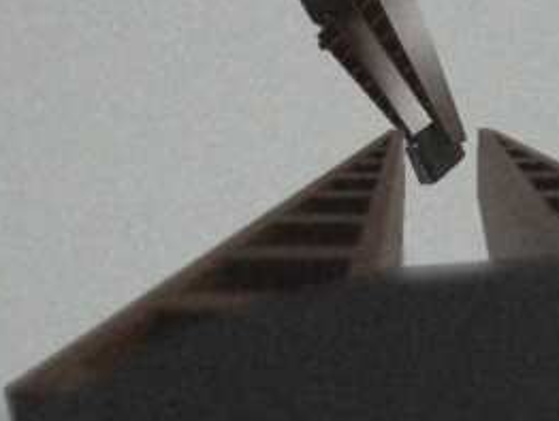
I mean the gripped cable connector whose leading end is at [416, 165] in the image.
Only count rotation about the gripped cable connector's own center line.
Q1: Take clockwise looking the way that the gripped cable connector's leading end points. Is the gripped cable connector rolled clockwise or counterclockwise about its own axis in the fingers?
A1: Counterclockwise
